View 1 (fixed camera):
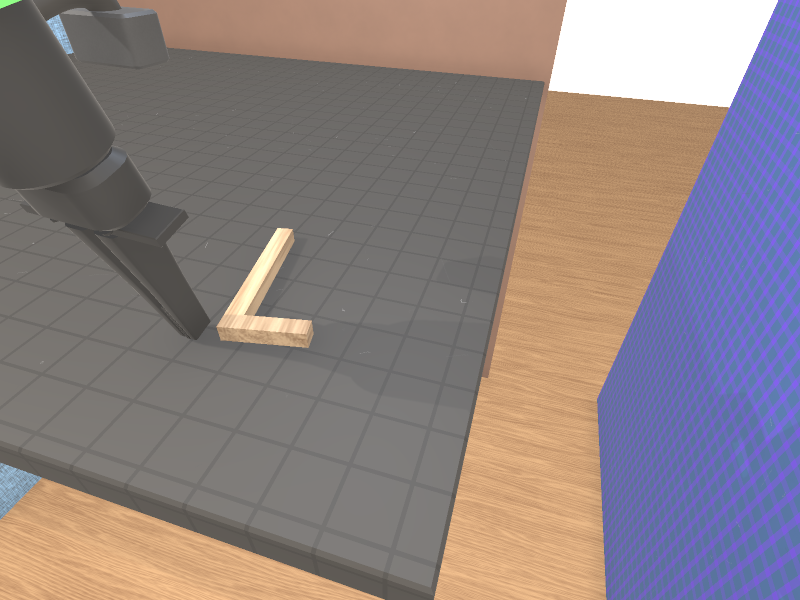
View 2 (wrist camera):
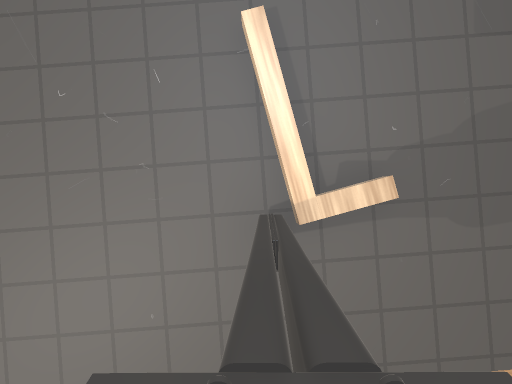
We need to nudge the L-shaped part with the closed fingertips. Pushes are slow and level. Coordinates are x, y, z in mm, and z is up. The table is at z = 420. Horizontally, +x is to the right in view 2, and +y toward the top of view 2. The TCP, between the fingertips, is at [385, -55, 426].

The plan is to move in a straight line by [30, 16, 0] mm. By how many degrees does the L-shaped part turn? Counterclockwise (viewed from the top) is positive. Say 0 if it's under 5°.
16

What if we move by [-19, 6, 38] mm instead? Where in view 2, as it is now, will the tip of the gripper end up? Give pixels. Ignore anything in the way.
[235, 225]

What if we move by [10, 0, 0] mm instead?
[286, 226]
